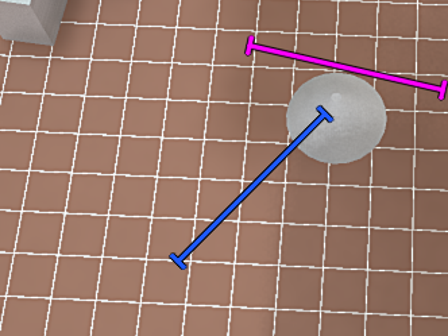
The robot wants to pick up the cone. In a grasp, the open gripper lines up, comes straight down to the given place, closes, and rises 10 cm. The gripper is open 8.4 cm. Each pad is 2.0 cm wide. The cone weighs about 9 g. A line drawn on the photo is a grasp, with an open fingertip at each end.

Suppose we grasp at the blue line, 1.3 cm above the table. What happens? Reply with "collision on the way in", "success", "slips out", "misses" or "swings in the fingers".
collision on the way in
